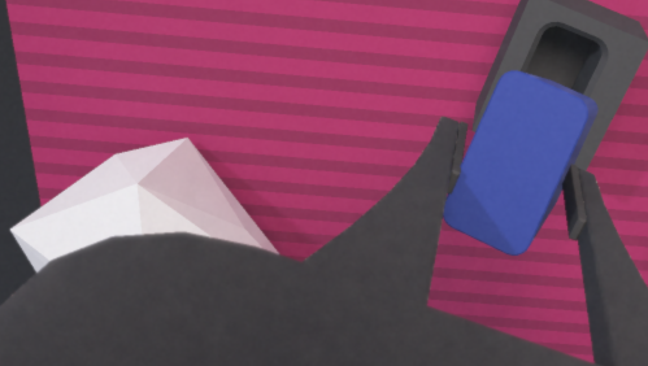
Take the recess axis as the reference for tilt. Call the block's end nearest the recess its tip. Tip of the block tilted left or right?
Right

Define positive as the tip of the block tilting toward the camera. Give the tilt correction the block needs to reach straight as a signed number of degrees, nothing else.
21

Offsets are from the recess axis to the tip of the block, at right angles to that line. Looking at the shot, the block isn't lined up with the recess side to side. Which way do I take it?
Right

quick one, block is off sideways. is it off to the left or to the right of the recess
to the left
